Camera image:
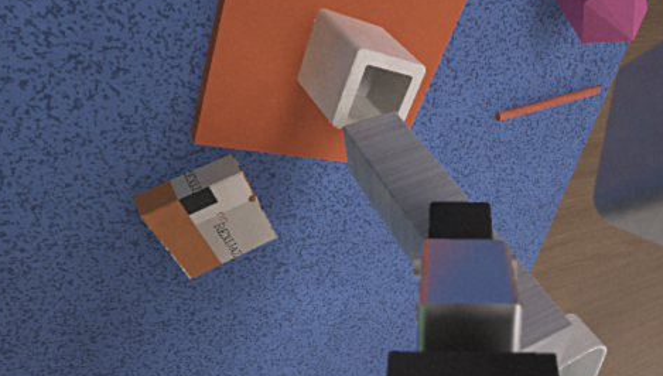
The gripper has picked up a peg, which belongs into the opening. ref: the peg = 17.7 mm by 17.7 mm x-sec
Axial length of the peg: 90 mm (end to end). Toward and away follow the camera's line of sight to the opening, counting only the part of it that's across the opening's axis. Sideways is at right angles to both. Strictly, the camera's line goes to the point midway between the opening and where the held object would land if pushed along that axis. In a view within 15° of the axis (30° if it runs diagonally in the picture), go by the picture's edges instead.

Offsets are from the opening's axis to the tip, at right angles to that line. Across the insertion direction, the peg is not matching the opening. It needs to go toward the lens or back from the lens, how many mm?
Toward the lens, 2.1 mm.

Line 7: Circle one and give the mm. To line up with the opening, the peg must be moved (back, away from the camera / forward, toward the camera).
Forward, toward the camera, 2.1 mm

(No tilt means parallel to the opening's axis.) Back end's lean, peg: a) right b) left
b

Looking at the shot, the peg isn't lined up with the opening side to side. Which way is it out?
Left

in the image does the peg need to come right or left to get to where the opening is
right

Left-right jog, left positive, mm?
-11.4 mm

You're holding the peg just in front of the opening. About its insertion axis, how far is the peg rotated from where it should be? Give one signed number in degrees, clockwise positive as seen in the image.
-29°
